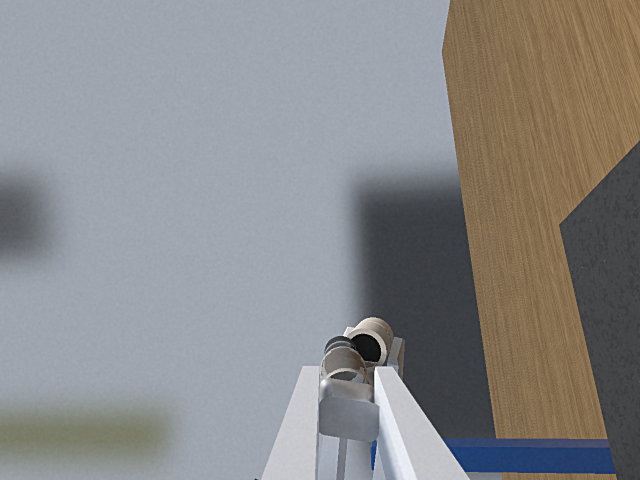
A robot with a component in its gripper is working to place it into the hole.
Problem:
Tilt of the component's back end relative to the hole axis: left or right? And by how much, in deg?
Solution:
right, 16°
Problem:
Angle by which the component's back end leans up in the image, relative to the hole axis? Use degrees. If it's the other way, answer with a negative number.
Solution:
-1
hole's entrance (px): [364, 350]
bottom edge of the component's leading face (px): [340, 367]
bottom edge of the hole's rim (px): [364, 367]
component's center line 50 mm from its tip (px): [347, 407]
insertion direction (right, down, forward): [0.28, -0.01, 0.96]
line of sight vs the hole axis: 18°
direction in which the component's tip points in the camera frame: [0.01, -0.03, 1.00]
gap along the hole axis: 1.7 mm
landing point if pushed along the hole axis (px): [341, 350]
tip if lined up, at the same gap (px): [363, 351]
